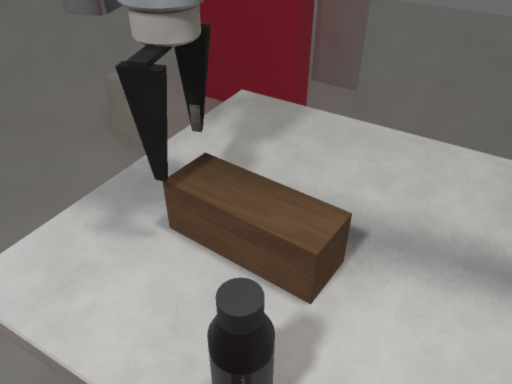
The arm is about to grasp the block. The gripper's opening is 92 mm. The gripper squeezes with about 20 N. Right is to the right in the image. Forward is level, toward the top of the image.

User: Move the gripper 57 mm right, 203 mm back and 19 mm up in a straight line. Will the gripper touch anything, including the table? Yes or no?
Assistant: No
